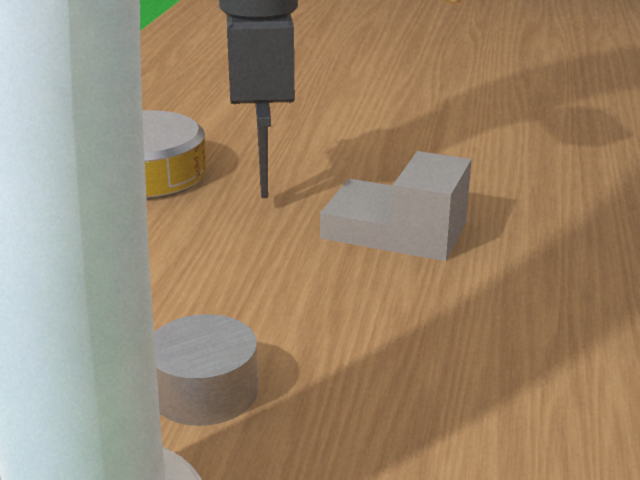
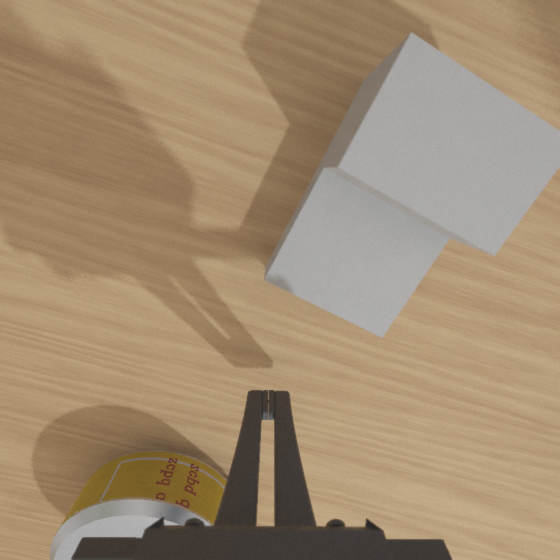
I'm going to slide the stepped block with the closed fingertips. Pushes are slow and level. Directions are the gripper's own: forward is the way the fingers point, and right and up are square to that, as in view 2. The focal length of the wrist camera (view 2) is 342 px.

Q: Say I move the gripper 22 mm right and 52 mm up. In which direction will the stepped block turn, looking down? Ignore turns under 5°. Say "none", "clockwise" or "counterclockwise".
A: none

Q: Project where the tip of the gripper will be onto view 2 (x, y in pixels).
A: (325, 286)
